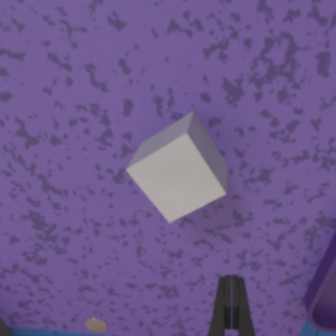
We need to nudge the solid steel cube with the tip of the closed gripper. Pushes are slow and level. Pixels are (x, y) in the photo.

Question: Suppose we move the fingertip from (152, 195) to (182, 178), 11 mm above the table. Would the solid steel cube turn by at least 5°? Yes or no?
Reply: Yes
